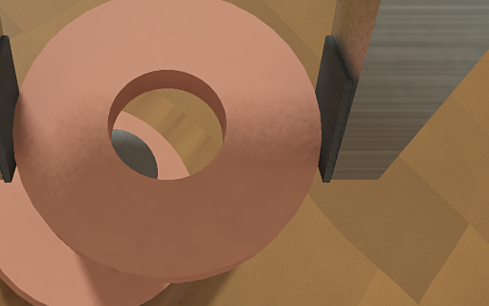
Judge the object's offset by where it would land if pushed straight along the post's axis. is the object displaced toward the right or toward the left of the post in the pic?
toward the right
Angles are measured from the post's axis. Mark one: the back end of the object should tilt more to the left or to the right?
right
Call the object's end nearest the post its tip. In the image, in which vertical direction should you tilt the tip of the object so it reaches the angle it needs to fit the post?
Down
